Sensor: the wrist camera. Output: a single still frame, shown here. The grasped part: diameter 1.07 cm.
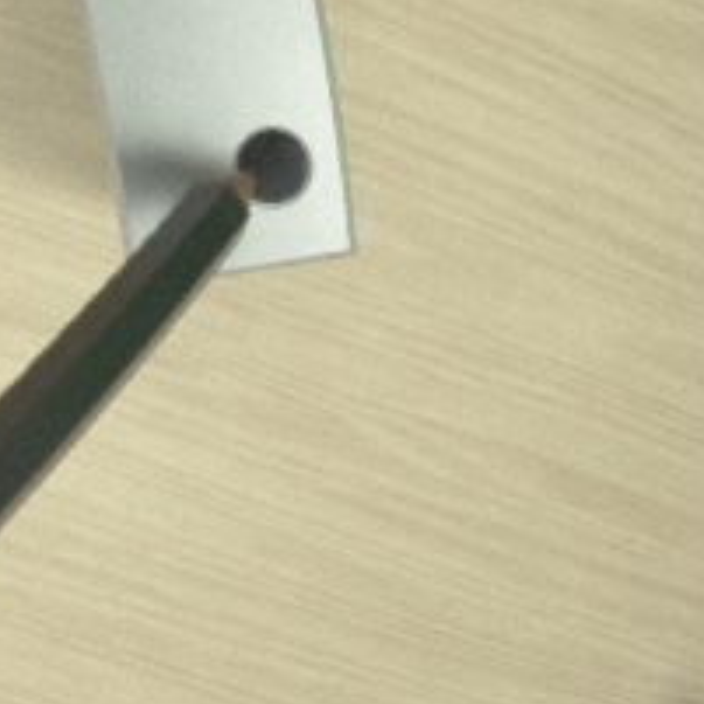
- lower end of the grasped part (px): [251, 171]
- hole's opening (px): [272, 168]
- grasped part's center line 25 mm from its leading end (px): [184, 252]
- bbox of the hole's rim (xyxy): [236, 131, 308, 205]
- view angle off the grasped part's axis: 35 degrees
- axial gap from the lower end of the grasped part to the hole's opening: 0 mm
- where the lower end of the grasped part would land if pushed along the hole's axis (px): [251, 170]
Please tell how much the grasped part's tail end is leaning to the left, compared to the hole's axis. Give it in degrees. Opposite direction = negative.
+26
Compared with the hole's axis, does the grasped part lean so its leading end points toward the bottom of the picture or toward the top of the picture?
up
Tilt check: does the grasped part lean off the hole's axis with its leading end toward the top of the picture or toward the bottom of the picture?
up
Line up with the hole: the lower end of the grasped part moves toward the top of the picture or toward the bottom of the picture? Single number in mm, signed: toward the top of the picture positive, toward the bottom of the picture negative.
+1
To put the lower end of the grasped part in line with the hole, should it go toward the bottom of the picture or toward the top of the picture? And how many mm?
up, 1 mm
